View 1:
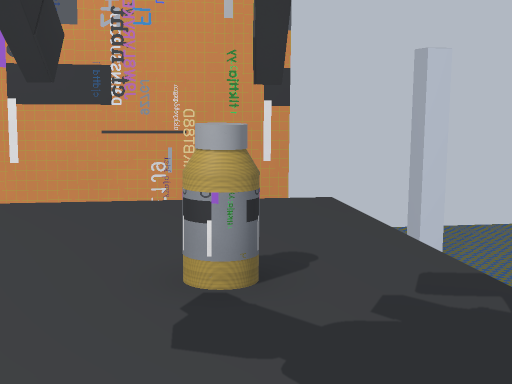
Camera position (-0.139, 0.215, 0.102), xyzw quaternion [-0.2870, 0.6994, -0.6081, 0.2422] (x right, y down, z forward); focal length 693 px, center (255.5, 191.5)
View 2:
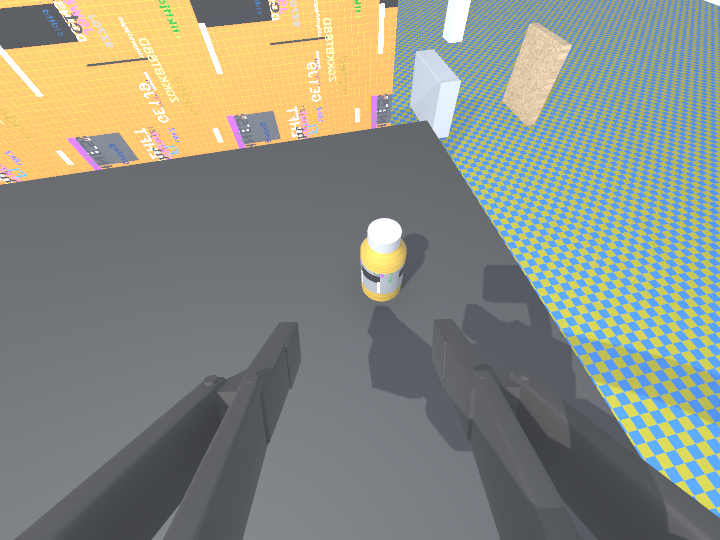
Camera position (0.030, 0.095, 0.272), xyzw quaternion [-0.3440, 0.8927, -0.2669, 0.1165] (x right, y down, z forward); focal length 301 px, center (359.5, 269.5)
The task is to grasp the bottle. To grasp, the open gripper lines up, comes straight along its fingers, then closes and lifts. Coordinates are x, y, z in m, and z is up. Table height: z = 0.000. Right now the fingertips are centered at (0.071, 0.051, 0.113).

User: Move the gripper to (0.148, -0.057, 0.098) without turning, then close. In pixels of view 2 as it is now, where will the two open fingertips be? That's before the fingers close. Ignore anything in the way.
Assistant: (340, 196) and (428, 194)

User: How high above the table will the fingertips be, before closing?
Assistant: 0.098 m

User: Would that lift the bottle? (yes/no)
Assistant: no
